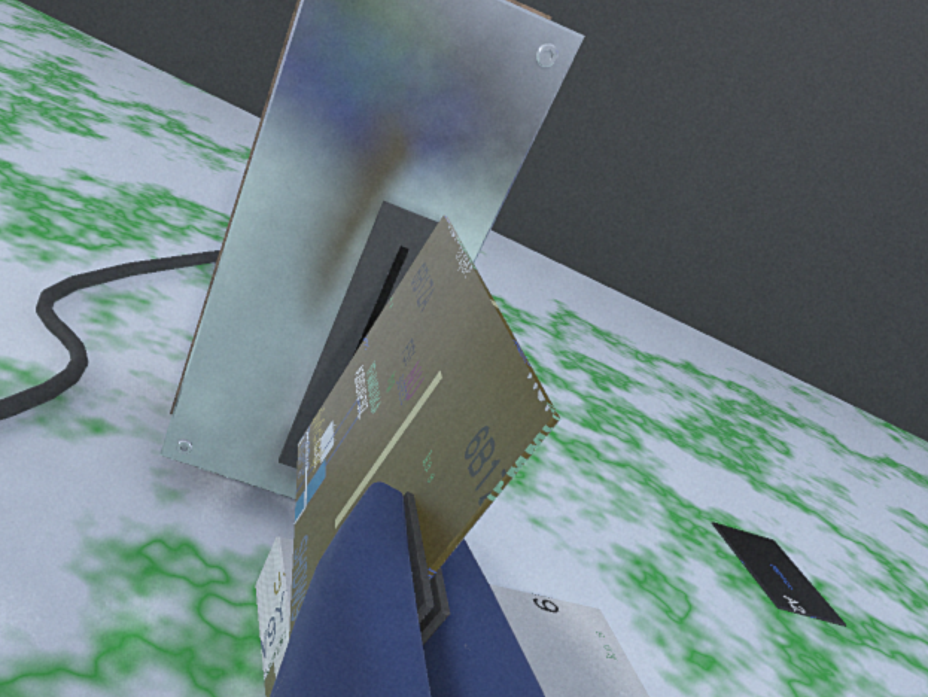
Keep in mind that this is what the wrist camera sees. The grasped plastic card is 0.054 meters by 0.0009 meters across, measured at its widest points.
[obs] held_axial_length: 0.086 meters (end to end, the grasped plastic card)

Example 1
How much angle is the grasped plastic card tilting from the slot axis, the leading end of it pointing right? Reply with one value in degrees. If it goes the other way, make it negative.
-1
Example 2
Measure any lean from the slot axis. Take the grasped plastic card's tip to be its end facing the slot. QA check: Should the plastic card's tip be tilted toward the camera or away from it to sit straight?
The tip should be tilted 2° toward the camera.
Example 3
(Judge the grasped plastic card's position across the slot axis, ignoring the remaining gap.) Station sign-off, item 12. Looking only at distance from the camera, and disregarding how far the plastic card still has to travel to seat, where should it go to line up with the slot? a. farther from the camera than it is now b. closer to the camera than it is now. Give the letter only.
a
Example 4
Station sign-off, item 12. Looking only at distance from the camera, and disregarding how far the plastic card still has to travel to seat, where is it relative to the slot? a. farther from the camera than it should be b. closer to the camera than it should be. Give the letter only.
b
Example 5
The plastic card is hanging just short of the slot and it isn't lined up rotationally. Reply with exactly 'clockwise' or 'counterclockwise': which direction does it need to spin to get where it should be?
counterclockwise
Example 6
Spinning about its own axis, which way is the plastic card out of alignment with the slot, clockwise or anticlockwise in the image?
It's out clockwise.
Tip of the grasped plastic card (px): [367, 338]
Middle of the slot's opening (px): [357, 356]
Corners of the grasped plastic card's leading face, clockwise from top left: [439, 221], [443, 223], [305, 439], [301, 437]
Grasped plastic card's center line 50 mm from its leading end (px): [383, 456]
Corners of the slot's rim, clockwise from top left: [400, 247], [409, 250], [321, 451], [313, 448]
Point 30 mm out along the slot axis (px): [360, 413]
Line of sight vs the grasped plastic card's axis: 20°
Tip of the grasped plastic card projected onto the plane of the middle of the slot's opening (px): [363, 287]
